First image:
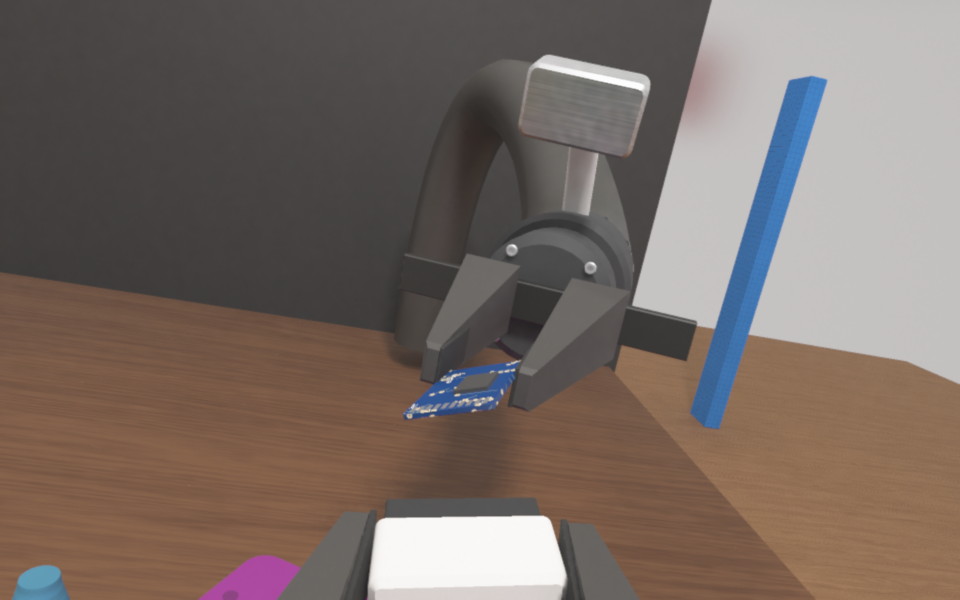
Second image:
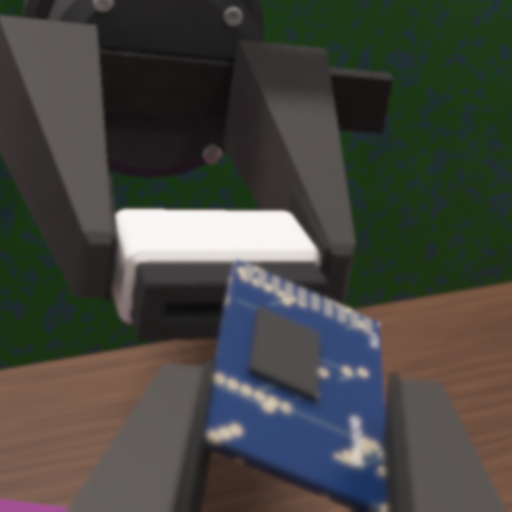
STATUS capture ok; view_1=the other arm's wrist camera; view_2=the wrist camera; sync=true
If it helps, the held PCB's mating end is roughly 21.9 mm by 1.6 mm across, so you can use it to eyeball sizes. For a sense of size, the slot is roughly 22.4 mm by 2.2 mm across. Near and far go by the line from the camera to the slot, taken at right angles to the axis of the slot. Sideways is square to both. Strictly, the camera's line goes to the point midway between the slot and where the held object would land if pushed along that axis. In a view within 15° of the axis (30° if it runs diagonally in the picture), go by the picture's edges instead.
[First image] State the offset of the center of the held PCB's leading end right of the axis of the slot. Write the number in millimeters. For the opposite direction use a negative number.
-1
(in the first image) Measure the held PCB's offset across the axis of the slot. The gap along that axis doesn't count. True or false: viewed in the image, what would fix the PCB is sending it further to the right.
True
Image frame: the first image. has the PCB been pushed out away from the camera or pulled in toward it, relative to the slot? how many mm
pulled in toward the camera, 14 mm
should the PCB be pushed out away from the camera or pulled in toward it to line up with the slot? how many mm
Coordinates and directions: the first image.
pushed out away from the camera, 14 mm
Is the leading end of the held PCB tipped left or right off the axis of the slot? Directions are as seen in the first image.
Left
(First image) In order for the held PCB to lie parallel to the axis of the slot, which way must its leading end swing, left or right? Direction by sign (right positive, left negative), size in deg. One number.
19
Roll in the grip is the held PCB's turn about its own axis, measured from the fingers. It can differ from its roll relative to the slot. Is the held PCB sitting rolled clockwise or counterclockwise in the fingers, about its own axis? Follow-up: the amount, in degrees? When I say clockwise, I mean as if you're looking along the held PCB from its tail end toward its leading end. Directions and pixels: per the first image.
Clockwise, 24°
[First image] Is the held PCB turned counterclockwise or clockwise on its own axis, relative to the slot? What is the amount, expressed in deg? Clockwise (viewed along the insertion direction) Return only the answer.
Clockwise, 16°
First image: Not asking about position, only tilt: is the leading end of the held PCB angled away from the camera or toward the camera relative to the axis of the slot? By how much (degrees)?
Toward, 8°
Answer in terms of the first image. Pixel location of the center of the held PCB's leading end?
(447, 411)
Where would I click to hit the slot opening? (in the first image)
(461, 517)
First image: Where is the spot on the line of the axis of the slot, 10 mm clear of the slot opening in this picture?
(458, 488)
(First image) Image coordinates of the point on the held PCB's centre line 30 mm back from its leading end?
(481, 372)
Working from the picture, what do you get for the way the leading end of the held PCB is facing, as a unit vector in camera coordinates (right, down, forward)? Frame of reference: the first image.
[-0.26, 0.19, -0.95]
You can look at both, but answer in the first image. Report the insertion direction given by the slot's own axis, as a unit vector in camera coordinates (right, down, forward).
[0.08, 0.32, -0.94]
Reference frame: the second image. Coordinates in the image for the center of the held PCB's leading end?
(306, 294)
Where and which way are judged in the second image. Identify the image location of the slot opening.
(236, 311)
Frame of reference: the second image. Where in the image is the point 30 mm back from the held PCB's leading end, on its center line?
(297, 451)
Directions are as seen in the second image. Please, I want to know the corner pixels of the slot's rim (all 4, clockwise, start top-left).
(167, 306), (303, 304), (301, 316), (165, 319)
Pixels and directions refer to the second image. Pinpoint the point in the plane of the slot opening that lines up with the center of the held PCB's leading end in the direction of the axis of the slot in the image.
(265, 231)
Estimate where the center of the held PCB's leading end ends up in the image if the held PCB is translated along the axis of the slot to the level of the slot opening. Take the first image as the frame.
(450, 459)
